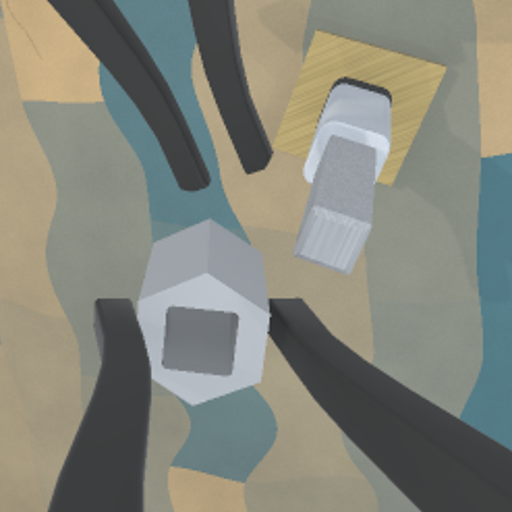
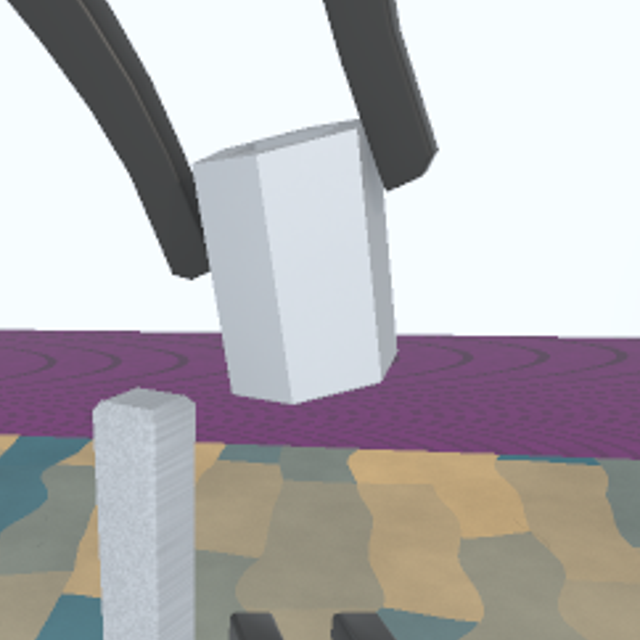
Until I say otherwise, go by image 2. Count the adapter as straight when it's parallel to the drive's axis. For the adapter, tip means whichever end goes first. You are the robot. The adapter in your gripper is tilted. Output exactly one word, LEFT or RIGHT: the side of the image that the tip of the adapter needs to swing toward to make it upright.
LEFT

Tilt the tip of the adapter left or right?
Left

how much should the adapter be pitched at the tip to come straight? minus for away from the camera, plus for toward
+2°

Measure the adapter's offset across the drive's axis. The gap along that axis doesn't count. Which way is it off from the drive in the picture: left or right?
Right

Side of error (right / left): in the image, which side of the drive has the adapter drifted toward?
Right
